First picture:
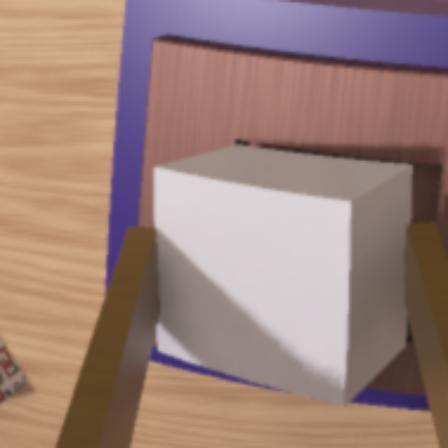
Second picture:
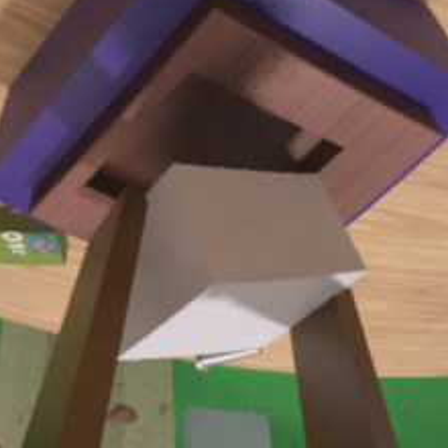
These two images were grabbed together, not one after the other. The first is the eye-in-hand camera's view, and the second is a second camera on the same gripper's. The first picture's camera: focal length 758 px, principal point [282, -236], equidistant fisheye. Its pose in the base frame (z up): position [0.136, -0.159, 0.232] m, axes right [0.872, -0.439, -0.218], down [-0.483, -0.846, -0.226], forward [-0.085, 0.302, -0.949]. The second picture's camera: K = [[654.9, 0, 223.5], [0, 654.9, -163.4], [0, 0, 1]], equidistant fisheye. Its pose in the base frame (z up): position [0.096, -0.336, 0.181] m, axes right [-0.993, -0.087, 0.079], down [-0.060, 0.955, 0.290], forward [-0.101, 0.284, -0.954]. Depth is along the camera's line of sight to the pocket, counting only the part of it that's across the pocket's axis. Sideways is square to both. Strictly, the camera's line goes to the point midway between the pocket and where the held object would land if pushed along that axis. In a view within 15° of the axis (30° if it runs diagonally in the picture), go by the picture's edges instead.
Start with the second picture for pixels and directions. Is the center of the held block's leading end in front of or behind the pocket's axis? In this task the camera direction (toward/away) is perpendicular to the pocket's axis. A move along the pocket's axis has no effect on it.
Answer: Behind
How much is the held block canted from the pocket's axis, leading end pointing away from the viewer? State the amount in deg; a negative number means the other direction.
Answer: -13
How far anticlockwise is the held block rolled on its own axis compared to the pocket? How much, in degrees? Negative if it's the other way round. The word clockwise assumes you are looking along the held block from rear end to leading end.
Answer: +6
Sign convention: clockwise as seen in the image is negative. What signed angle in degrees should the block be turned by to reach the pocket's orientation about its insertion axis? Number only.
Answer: -6
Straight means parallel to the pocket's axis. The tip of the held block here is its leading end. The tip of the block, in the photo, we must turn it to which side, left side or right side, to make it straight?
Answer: right
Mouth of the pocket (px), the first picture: [325, 246]
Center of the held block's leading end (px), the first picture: [318, 245]
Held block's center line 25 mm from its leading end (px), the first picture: [256, 281]
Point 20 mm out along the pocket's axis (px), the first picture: [309, 280]
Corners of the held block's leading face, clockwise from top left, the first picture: [236, 144], [412, 164], [406, 344], [236, 308]
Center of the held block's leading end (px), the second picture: [203, 218]
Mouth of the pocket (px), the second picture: [213, 170]
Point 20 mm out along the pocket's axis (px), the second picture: [219, 229]
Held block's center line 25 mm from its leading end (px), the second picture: [236, 305]
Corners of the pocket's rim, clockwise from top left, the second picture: [191, 69], [345, 148], [230, 247], [83, 185]
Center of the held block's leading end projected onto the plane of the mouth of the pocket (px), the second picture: [201, 183]
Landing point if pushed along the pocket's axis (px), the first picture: [327, 225]
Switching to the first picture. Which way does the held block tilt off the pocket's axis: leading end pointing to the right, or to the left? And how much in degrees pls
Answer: Right, 18°
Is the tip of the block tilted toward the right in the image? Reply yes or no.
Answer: yes
